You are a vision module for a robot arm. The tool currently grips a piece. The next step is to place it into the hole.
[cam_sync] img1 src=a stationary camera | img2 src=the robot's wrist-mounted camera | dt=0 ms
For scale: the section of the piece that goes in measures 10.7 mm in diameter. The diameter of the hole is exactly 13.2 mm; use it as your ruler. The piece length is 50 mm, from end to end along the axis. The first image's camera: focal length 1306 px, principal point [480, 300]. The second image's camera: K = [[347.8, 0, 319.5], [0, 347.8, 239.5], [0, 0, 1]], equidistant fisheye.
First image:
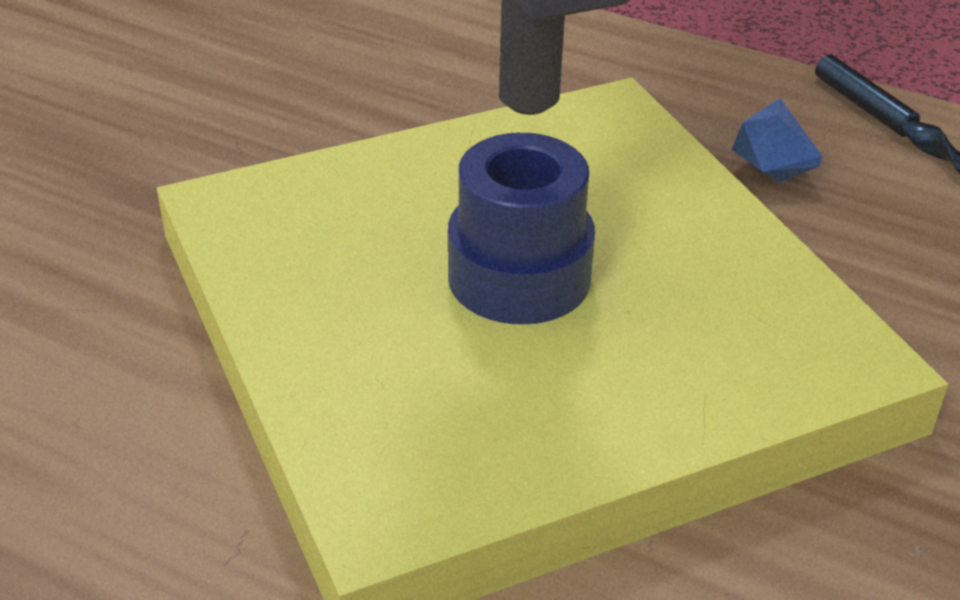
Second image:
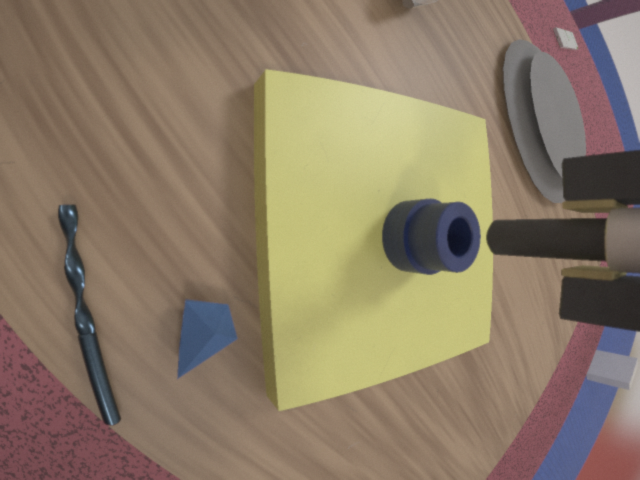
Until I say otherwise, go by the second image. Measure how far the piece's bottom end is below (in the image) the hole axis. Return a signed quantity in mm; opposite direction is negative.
0
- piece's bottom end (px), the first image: [528, 103]
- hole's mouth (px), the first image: [523, 167]
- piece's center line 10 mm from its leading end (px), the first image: [531, 53]
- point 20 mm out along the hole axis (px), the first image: [528, 70]
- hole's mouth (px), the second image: [460, 237]
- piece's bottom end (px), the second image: [492, 237]
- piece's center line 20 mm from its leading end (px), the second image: [549, 238]
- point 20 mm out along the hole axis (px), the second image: [510, 238]
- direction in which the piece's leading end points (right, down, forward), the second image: [-0.46, -0.02, 0.89]
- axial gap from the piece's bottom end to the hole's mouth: 13 mm
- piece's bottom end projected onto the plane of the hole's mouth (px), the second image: [460, 236]
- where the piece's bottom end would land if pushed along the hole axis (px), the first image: [526, 167]
